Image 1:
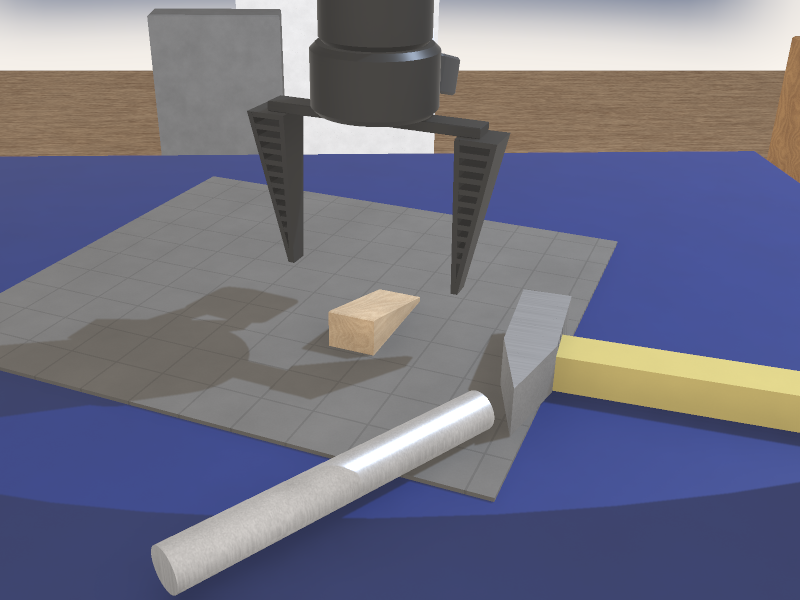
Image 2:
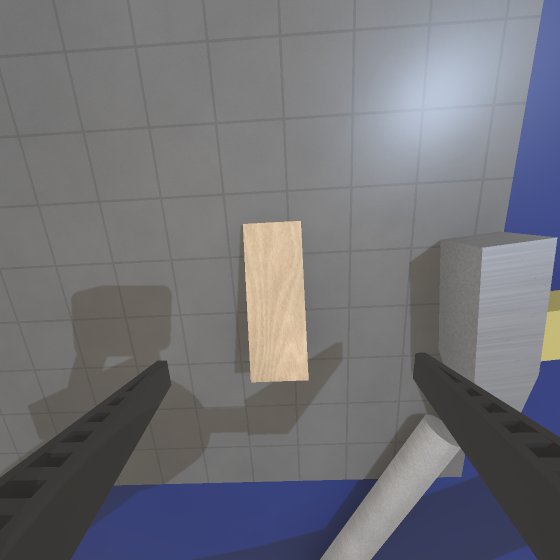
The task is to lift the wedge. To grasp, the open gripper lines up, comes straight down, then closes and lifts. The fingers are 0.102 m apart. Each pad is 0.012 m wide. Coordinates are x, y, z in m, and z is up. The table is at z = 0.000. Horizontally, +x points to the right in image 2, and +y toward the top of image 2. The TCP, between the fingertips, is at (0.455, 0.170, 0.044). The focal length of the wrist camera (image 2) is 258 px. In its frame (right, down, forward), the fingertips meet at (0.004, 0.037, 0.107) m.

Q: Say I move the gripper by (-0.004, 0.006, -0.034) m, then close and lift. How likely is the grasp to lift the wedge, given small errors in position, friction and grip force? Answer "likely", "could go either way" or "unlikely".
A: likely

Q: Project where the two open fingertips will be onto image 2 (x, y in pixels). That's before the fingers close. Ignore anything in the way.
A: (187, 324) and (377, 318)
